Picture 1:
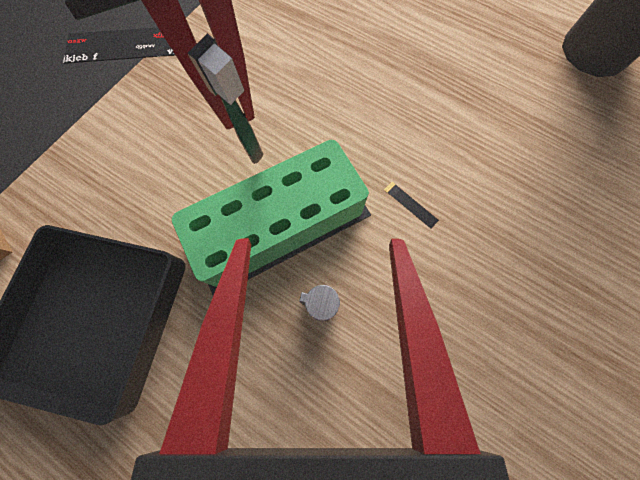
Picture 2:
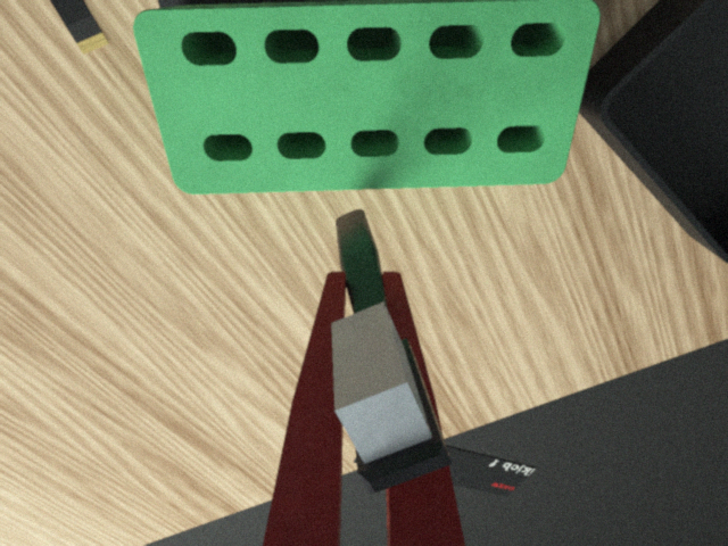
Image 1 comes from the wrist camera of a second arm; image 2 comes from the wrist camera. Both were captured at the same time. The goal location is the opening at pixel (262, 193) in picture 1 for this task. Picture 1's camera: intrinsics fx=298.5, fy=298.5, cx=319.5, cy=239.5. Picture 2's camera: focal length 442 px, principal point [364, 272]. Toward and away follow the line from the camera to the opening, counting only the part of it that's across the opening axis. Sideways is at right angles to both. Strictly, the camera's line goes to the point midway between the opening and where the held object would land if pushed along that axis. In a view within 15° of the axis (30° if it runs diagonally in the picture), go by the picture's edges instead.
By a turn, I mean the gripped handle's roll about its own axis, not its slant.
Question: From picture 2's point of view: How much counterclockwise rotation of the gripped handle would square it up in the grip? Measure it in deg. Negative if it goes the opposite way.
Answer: -22
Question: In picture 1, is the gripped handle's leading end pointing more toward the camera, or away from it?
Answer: away
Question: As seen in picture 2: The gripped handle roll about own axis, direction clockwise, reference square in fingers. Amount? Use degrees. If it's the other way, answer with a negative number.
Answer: -22
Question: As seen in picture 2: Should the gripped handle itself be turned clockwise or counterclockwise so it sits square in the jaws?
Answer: clockwise
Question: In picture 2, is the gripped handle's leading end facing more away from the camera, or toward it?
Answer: away
